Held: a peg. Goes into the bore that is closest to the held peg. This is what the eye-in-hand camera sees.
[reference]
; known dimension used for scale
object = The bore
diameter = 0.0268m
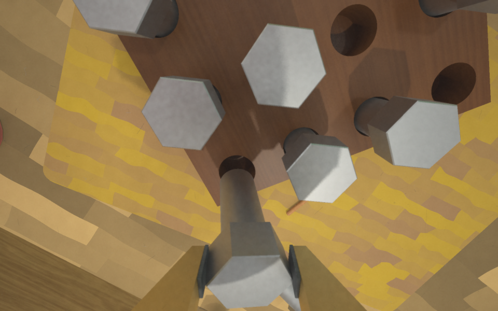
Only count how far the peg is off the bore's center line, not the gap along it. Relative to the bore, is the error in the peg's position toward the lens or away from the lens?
Away from the lens
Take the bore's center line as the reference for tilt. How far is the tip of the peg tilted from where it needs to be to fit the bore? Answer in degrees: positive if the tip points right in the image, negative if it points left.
-8°
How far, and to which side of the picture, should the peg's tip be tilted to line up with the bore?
8° to the right
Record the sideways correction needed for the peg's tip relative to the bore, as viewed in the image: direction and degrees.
Right, 8°
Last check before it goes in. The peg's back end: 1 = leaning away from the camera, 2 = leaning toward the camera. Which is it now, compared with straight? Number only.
1
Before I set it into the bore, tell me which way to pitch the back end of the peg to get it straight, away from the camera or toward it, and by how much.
Toward the camera by 4°
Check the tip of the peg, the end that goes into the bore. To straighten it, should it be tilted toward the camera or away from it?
Away from it
